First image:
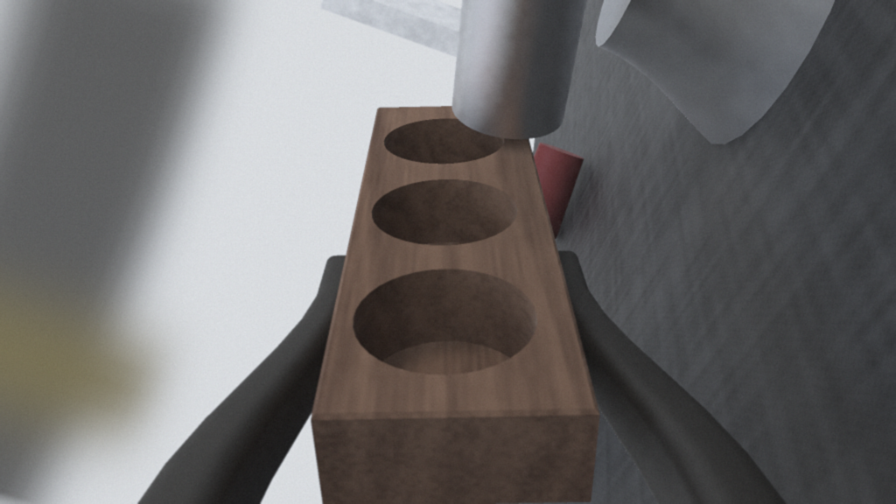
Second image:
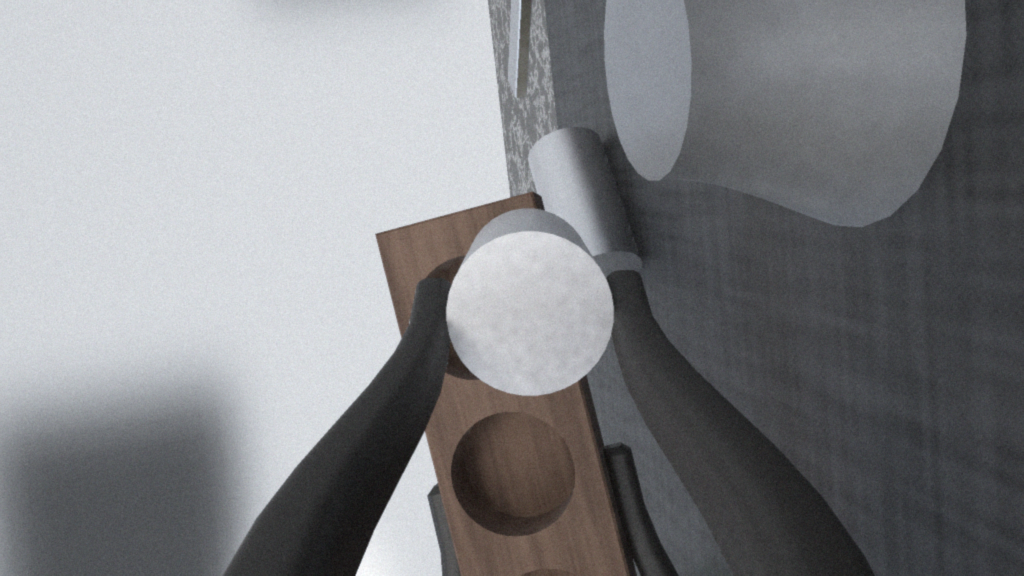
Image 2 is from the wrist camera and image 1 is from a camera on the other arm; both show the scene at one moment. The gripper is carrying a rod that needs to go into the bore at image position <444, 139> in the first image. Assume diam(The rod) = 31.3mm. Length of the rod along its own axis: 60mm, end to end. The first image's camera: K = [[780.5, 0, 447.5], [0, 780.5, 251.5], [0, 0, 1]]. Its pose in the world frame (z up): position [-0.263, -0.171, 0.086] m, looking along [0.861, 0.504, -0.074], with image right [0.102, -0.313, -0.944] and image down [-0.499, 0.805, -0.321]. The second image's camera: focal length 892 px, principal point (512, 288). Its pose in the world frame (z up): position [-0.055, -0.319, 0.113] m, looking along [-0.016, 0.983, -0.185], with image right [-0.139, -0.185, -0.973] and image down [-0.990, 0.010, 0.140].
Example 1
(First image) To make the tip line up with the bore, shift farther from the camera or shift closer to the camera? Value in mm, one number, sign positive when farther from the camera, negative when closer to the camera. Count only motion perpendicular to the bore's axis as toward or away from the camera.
-9.0
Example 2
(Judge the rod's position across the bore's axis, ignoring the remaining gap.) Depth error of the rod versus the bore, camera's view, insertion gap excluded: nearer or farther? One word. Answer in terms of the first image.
farther
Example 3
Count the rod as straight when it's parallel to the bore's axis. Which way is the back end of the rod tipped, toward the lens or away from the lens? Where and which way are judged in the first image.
Toward the lens
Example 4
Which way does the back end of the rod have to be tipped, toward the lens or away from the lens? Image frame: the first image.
Away from the lens
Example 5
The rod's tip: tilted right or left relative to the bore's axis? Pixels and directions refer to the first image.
left
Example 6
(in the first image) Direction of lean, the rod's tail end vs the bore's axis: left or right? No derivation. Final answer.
right
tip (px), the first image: (507, 110)
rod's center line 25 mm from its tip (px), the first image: (520, 24)
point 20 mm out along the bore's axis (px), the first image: (442, 67)
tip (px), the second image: (528, 270)
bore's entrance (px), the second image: (473, 317)
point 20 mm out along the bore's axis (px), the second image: (456, 323)
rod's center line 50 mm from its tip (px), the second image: (529, 305)
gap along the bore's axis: 5.0 mm
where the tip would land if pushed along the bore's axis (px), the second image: (530, 269)
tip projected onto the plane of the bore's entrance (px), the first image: (507, 127)
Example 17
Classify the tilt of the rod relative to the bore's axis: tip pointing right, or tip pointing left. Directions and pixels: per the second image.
left
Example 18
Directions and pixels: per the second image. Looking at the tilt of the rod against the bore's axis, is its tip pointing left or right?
left
